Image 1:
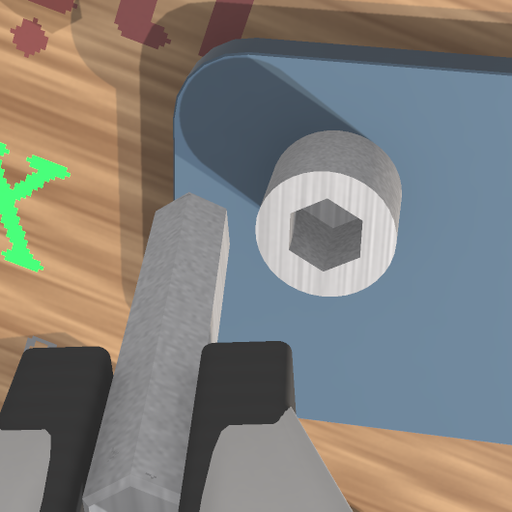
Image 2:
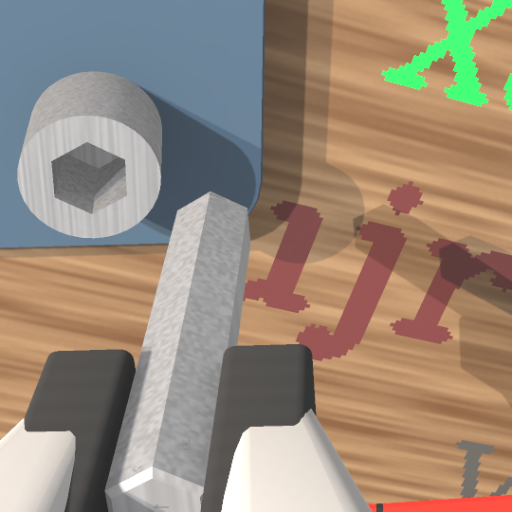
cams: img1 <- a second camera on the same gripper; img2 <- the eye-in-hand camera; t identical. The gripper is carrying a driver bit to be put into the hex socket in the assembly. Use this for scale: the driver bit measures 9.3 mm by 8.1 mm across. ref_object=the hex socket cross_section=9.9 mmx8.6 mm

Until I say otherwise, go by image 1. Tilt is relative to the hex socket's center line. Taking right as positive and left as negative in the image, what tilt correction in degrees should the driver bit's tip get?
8°

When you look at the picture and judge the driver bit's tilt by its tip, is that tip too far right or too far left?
The tip is too far left.

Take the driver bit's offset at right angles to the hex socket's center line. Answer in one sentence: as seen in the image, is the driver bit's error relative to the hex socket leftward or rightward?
Its error is leftward.

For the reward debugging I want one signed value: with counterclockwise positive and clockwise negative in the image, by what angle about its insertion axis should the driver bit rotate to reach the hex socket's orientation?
-5°

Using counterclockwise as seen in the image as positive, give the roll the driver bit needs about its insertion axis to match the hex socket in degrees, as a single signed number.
-5
